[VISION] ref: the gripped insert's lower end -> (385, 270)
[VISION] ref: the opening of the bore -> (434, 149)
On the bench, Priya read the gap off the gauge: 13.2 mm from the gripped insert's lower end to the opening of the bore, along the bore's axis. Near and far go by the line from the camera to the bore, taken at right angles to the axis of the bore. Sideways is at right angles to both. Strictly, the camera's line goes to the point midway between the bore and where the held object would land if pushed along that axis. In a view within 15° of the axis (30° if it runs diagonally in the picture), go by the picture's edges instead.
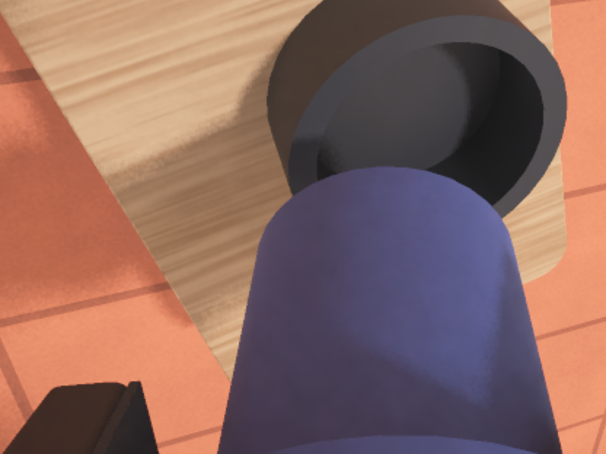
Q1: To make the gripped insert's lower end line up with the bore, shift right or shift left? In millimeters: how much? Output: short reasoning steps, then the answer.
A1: Leading end at (385, 270), bore at (434, 149)
Gap along the axis ≈ 13.2 mm
Pushed straight in, it lands at (350, 189)
Its miss has a component of 93.1 px left
Scale that way ≈ 8.46 px/mm
Offset = 93.1 / 8.46 = 11.0 mm
Final answer: Right, 11.0 mm
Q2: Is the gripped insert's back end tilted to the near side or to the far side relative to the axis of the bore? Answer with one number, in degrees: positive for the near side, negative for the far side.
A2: 9
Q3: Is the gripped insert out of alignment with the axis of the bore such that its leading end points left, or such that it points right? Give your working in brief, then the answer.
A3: Leading end at (385, 270)
10 mm back along its center line: (387, 348)
If it were straight, that would be at (419, 347)
The difference has a component of 28.3 px left
At about 10.93 px/mm, that's 28.3 / 10.93 = 2.6 mm
Its back end leans asin(2.6 / 10) = 15° that way, so its leading end points right
Final answer: Right
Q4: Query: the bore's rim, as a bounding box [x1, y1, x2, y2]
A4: [317, 42, 543, 239]
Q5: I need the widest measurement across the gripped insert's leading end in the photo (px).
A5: 258 px
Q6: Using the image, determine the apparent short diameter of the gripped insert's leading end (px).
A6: 188 px
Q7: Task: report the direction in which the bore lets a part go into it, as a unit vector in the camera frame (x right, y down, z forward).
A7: [-0.32, -0.54, 0.78]
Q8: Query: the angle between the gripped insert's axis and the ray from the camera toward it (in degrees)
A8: 45 degrees
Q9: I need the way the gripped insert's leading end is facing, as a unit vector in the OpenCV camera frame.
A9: [-0.02, -0.52, 0.85]
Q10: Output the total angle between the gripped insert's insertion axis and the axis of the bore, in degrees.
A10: 18 degrees
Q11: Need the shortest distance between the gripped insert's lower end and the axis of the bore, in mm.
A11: 11.0 mm
